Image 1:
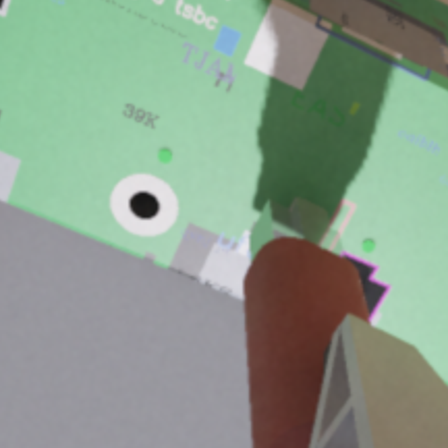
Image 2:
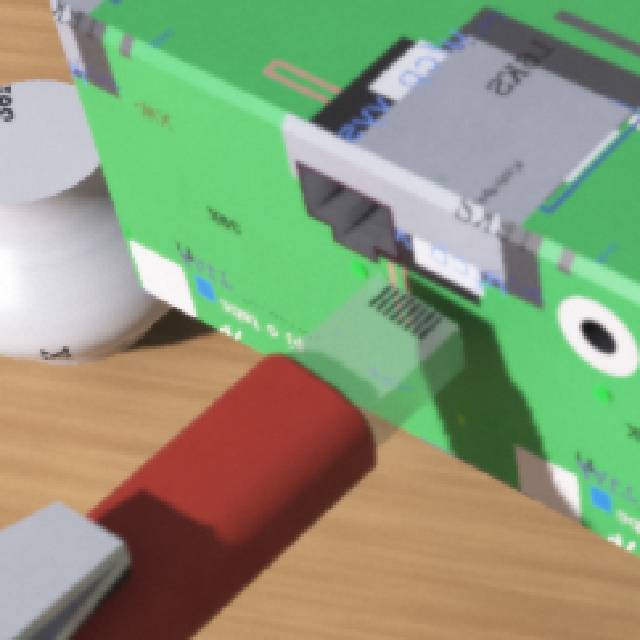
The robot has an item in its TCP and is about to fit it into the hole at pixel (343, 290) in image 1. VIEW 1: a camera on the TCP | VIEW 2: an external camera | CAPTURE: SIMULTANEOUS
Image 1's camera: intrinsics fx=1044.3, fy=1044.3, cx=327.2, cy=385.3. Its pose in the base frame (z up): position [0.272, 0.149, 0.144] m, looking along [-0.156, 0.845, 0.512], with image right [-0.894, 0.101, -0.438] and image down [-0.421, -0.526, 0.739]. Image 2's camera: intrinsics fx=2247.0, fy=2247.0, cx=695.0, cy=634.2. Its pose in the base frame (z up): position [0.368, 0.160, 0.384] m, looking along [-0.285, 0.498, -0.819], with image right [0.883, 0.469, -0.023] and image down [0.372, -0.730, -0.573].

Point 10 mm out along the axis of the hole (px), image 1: [343, 323]
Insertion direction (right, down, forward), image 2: [0.56, -0.68, 0.46]
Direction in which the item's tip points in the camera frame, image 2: [0.63, -0.67, 0.39]
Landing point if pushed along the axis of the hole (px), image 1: [294, 224]
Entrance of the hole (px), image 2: [348, 211]
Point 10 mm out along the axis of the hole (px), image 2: [287, 268]
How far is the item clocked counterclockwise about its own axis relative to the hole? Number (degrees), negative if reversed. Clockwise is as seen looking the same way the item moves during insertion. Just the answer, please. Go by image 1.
-3
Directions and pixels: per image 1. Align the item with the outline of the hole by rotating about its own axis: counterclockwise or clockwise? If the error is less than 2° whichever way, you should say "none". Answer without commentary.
Counterclockwise
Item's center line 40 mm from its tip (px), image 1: [317, 387]
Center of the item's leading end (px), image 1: [293, 233]
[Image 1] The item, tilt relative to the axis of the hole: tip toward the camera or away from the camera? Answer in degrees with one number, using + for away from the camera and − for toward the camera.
0
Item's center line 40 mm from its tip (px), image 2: [150, 567]
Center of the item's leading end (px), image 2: [423, 318]
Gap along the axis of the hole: 3.1 mm
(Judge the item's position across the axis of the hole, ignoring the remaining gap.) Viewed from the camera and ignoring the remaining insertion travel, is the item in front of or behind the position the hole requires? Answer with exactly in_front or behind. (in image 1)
in_front
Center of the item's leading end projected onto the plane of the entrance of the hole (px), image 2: [441, 300]
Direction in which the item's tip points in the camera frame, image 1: [-0.09, -0.56, 0.82]
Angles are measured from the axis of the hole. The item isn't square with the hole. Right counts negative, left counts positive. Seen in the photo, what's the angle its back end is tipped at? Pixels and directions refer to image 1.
-5°
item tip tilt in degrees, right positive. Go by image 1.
-5
